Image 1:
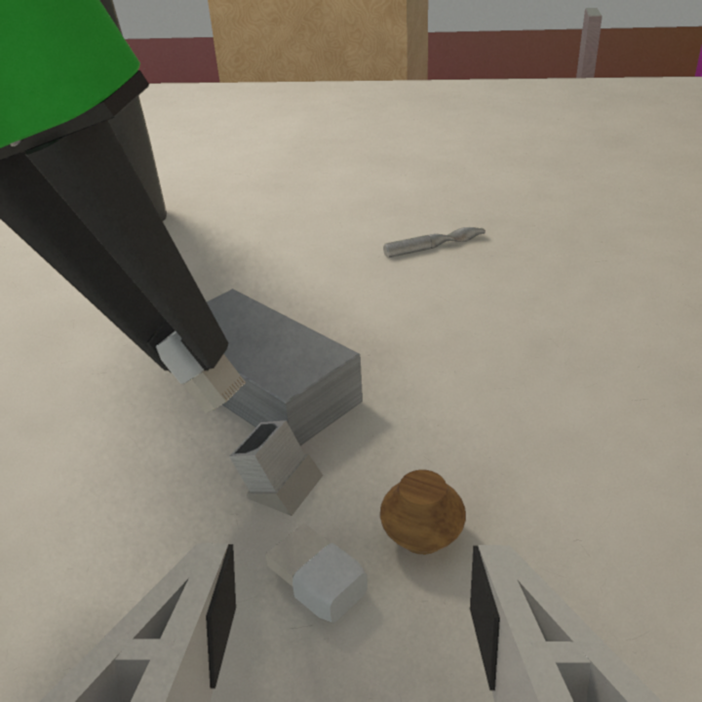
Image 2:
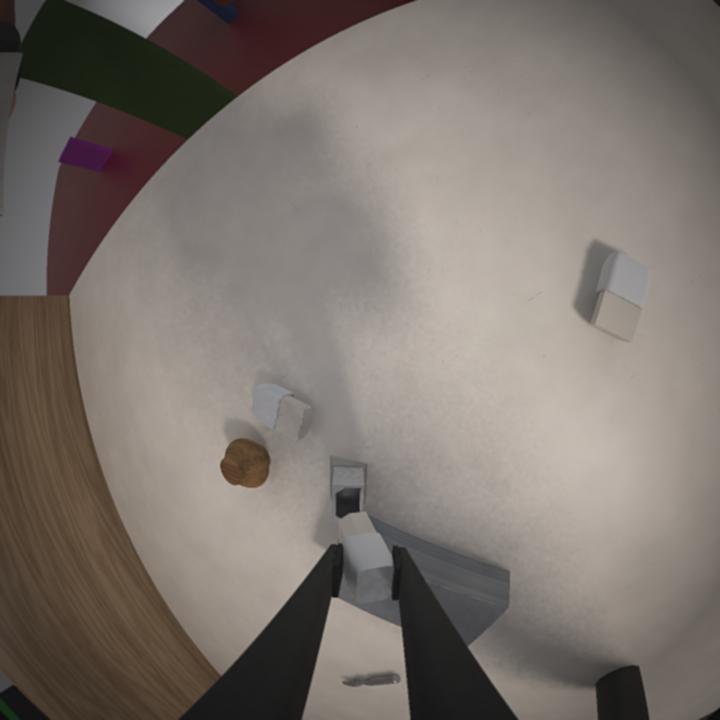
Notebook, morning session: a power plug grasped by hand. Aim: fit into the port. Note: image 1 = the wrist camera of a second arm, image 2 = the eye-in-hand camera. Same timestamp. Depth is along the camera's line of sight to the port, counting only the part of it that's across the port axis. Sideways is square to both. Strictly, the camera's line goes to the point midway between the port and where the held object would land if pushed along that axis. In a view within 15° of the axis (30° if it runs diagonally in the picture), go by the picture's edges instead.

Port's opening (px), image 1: [257, 438]
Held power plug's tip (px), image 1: [228, 396]
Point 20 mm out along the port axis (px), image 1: [238, 403]
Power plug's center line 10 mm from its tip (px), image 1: [214, 378]
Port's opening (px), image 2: [347, 505]
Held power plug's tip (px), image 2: [351, 531]
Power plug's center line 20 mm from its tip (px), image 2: [362, 557]
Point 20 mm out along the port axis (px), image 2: [347, 526]
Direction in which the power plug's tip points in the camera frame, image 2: [-0.25, -0.11, 0.96]
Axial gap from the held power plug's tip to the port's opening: 25.2 mm
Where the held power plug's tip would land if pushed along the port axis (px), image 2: [351, 503]
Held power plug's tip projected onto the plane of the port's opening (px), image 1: [253, 440]

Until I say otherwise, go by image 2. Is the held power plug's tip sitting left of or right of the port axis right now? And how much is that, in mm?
2.0 mm right

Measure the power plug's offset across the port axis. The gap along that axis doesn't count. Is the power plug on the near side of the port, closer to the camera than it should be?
Yes

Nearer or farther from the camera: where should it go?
farther

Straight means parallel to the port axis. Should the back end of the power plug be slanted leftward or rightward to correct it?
It should be slanted leftward.

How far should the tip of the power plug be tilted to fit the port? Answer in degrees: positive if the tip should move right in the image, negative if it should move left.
+13°
